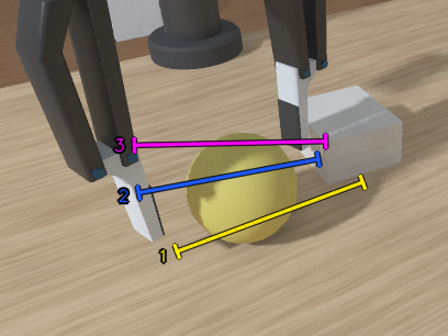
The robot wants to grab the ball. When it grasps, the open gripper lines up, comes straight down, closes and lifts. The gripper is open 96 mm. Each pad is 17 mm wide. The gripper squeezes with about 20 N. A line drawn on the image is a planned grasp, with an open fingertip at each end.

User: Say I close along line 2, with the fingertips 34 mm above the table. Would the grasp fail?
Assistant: No
